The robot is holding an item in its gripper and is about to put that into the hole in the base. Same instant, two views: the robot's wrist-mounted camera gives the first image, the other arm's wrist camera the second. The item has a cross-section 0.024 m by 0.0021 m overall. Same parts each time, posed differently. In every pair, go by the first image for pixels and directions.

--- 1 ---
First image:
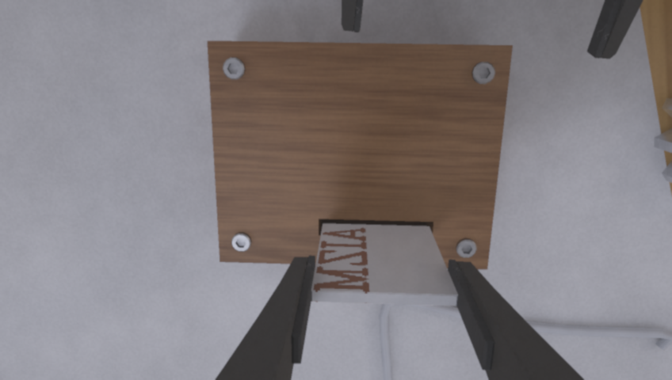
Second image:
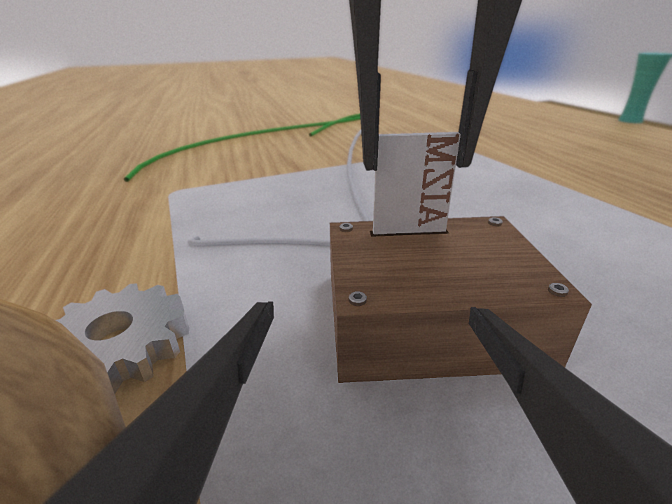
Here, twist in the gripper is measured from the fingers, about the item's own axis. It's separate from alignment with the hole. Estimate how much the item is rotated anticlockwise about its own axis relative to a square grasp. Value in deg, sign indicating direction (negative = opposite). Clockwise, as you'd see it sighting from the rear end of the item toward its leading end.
0
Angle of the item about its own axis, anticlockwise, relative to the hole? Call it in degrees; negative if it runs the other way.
0
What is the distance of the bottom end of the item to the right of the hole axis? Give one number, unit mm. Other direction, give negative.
0

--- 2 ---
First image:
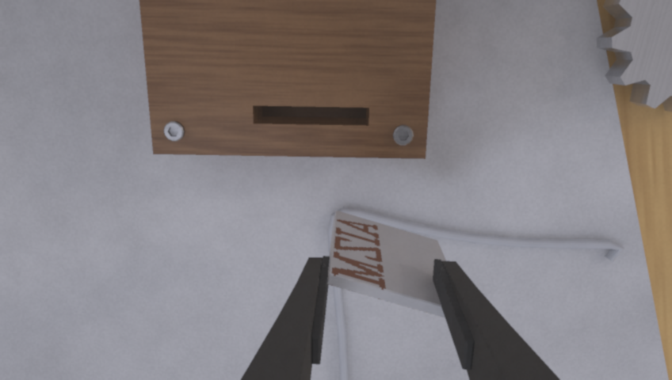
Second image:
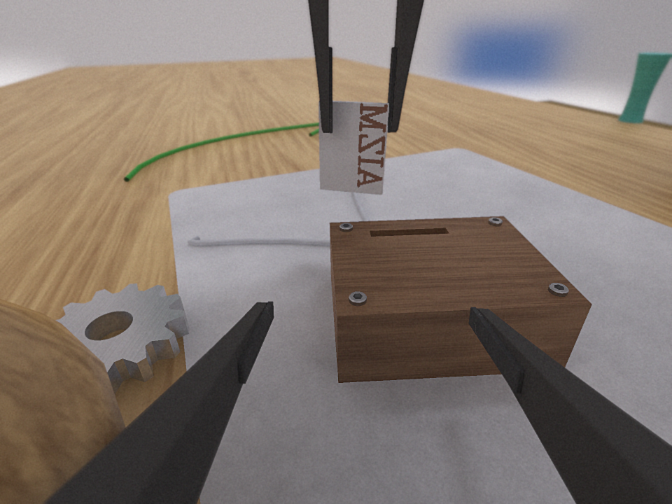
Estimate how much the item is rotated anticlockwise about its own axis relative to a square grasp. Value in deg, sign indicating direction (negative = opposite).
-16
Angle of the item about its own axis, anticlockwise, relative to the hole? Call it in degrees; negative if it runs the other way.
-16
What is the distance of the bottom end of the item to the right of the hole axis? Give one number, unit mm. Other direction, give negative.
17

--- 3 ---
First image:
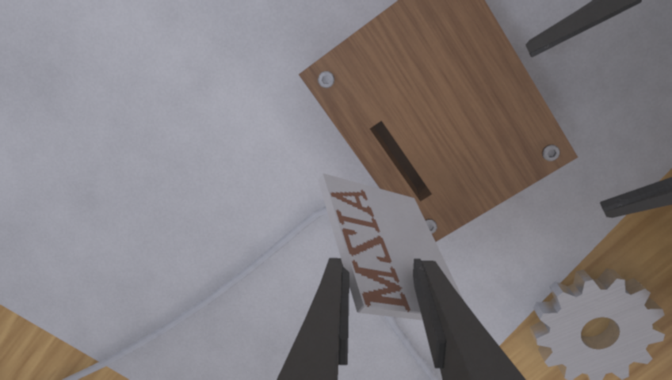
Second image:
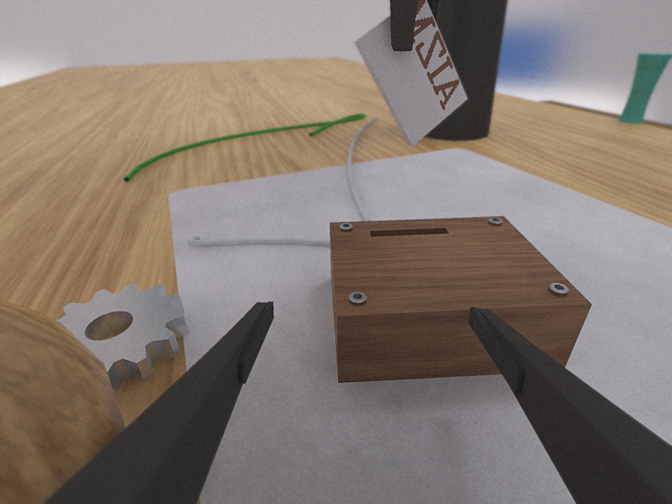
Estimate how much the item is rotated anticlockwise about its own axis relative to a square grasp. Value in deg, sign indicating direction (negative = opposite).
-30
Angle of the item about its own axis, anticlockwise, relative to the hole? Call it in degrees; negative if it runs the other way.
27
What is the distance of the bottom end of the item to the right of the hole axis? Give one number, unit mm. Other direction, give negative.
-9

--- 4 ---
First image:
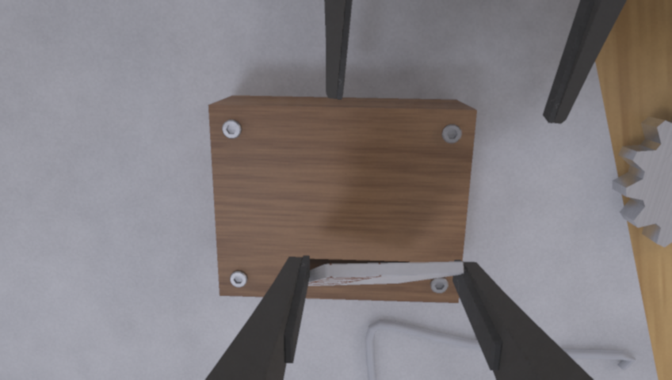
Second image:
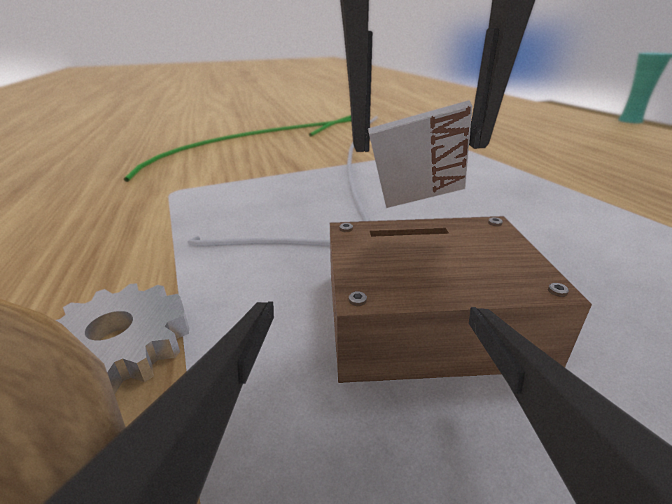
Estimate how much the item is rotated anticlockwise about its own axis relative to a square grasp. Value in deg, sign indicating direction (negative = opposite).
4
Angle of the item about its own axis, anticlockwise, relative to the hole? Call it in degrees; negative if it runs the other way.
0
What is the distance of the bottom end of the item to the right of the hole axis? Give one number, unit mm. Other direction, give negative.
-3

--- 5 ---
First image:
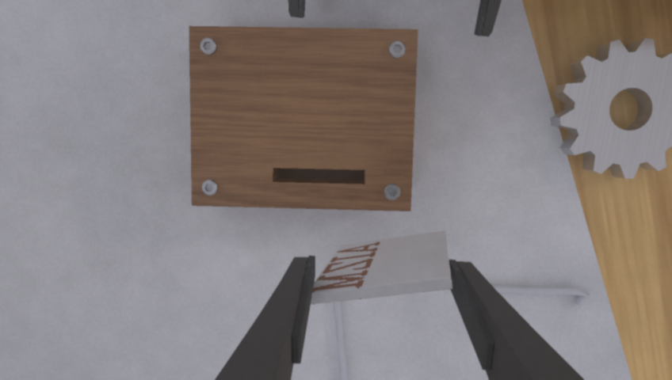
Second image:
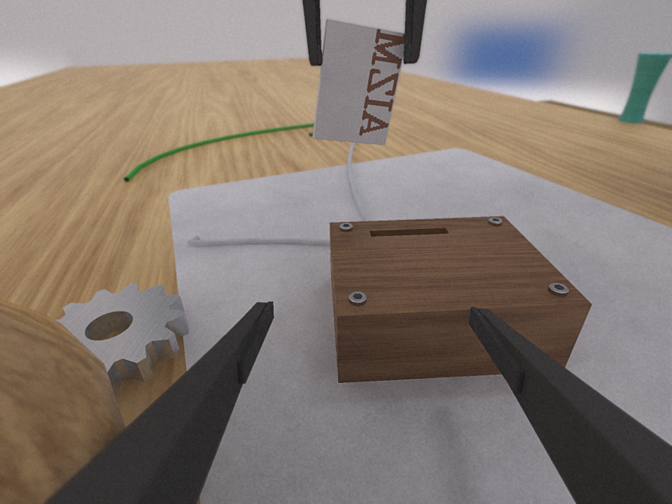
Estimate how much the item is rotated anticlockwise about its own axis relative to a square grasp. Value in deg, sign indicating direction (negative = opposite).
12
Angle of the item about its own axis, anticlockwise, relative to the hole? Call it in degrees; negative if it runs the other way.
12
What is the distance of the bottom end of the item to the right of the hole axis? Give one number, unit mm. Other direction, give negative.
19
